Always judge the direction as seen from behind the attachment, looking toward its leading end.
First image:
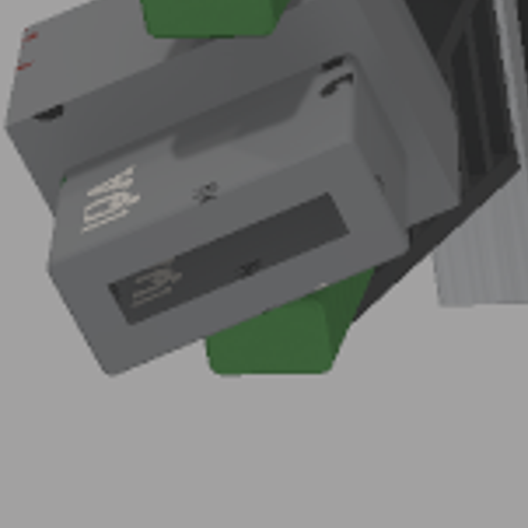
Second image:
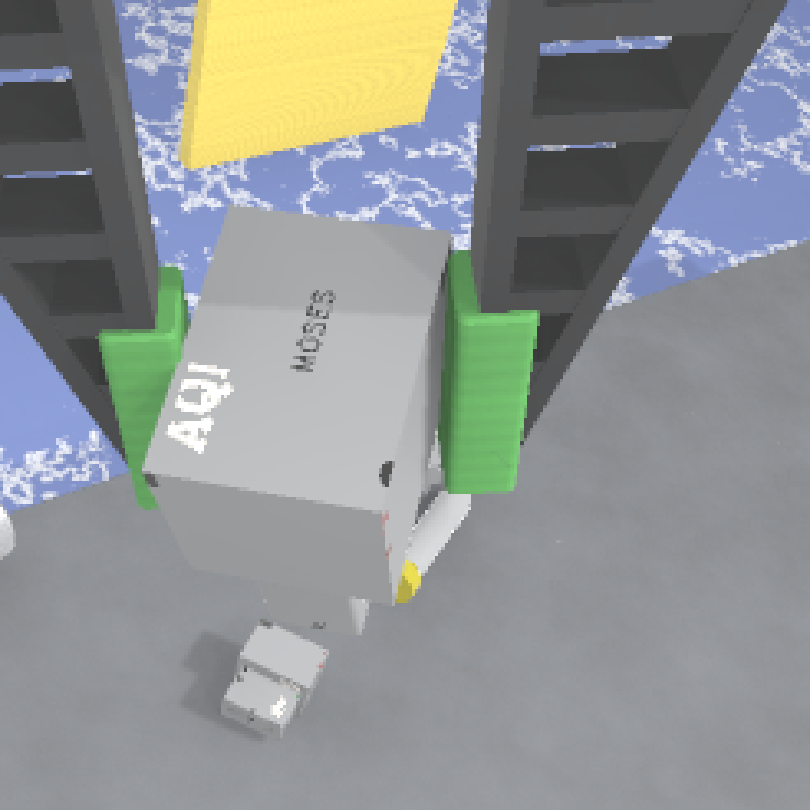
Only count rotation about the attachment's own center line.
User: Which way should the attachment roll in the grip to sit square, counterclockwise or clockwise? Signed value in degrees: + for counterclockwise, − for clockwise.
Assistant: 16
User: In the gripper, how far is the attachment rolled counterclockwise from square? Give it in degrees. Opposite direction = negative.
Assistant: -16
